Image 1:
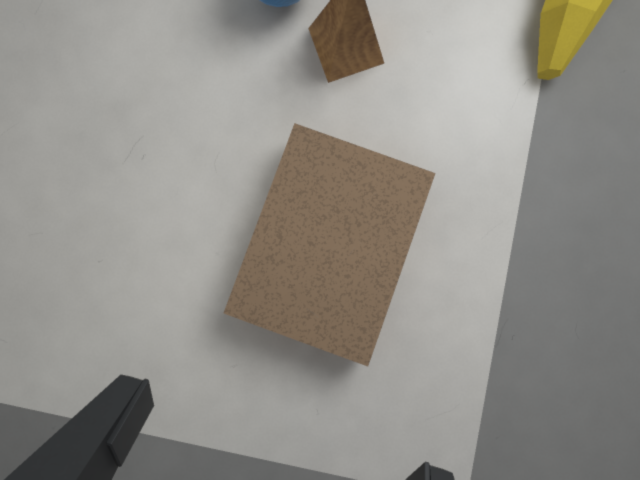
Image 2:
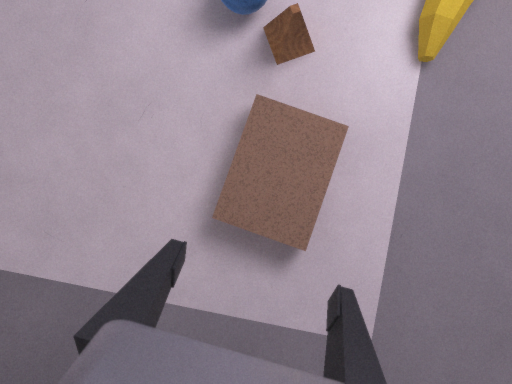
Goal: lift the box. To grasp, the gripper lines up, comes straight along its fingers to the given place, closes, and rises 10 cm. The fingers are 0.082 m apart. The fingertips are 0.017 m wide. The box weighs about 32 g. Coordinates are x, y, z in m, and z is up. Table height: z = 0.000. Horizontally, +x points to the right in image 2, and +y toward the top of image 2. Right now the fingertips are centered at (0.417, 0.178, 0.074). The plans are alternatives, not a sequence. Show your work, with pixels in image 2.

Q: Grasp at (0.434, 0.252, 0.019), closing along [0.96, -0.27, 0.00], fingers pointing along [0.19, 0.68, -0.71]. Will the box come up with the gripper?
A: Open fingertips: (227, 136) and (340, 167)
Their height above the table: 0.019 m
Way in: clear.
The fingers overlap it by 0.010 m from their tips.
Width at the pads: 0.068 m
Once gripped, the pads press on it about 5° from head-on.
Weight: about 32 g
Center of mass: (279, 173)
The pads can hold that.
Answer: Yes.

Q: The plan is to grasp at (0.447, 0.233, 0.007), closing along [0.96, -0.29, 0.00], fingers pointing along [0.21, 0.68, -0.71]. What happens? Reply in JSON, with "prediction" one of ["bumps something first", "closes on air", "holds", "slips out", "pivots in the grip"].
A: Open fingertips: (246, 163) and (354, 196)
Their height above the table: 0.007 m
Way in: a finger hits the box at (234, 194).
Answer: {"prediction": "bumps something first"}
